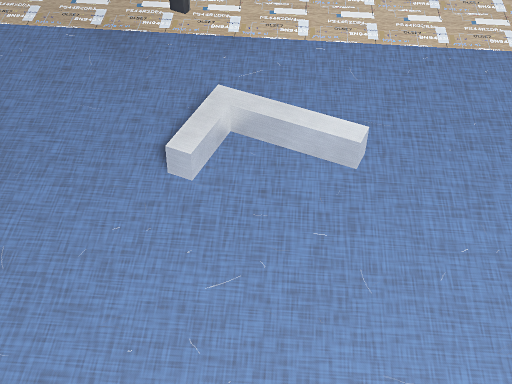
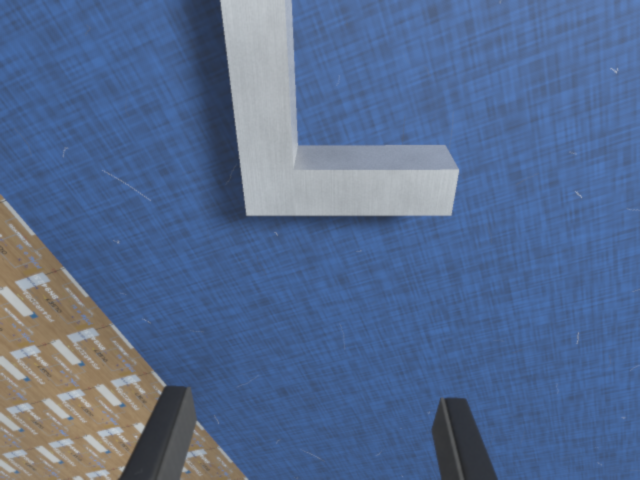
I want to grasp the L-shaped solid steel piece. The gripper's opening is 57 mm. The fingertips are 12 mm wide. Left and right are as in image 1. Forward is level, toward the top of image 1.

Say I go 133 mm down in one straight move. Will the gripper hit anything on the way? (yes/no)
yes
